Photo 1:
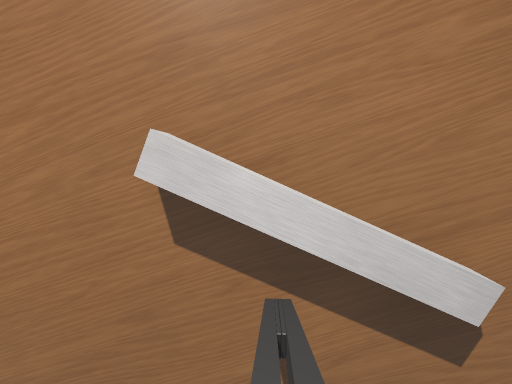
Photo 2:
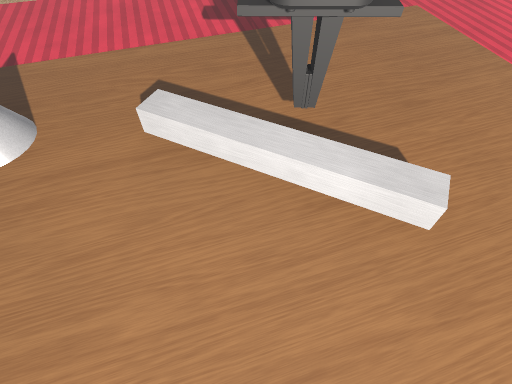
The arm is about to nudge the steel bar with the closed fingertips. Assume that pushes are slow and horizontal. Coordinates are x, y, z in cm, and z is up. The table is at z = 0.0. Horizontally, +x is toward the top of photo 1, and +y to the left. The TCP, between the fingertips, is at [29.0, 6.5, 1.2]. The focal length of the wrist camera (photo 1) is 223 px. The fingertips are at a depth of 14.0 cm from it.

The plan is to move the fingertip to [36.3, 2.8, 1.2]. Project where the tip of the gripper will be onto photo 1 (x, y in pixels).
[343, 195]

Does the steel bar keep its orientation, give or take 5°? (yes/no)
no
